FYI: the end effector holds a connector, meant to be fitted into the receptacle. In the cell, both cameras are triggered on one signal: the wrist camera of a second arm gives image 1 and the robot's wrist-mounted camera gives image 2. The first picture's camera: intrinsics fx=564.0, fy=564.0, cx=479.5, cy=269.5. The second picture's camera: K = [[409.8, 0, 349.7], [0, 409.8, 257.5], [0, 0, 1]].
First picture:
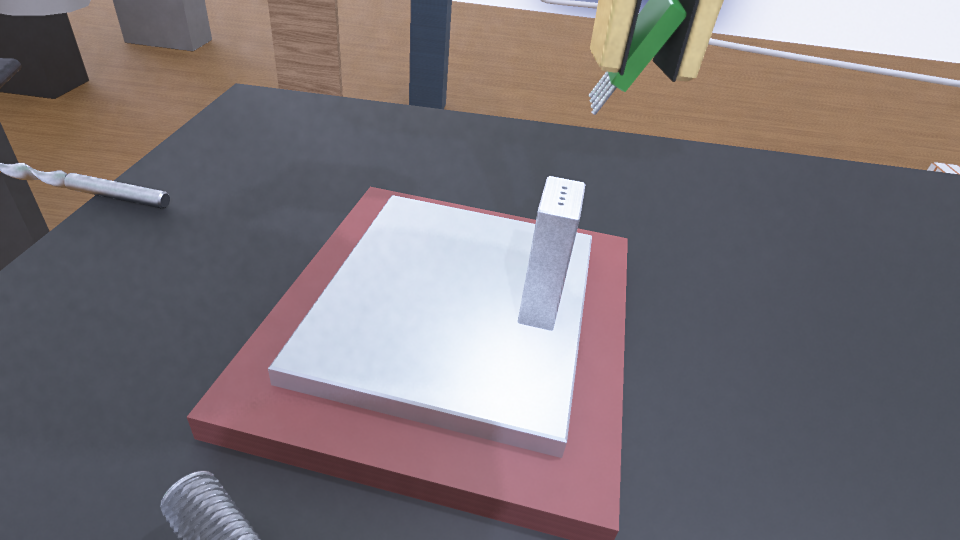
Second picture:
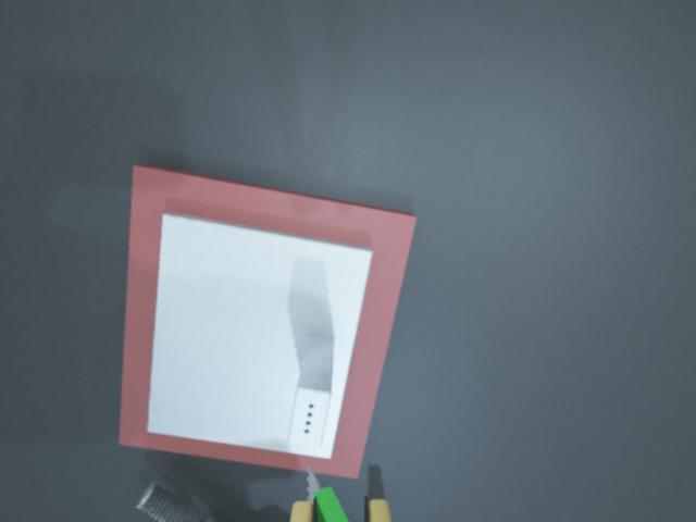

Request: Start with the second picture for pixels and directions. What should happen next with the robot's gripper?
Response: Tilt the connector's tail end 25° left, pivoting on its tip. Turn it 10° clockwise, as seen from its tail end. Move the connector 2 mm left. Then slide it straight in.
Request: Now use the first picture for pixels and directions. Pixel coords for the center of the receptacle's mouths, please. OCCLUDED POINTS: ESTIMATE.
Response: [563, 195]
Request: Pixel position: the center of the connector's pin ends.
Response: [592, 104]
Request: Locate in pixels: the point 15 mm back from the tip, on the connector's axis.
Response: [641, 40]
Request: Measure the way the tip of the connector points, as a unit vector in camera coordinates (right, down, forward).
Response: [-0.50, 0.62, 0.60]
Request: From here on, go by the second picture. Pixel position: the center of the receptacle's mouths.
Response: [308, 419]
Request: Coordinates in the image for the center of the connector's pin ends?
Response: [309, 483]
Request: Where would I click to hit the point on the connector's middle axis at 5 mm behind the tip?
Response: [318, 502]
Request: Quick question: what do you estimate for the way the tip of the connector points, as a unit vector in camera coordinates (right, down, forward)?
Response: [-0.43, -0.29, 0.85]
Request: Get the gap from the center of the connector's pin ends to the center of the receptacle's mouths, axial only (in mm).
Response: 21
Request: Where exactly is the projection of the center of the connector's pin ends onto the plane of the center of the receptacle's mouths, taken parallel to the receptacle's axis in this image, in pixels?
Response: [316, 418]
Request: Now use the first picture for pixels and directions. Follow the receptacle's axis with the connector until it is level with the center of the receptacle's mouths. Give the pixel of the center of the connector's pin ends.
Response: [571, 196]
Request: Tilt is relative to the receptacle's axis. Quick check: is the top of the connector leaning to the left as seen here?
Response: No.
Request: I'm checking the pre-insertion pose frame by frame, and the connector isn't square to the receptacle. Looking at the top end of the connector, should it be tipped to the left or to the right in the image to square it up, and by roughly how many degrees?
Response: To the left, about 25°
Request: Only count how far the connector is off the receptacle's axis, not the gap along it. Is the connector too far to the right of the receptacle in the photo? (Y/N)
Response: Y
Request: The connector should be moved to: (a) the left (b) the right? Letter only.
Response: a
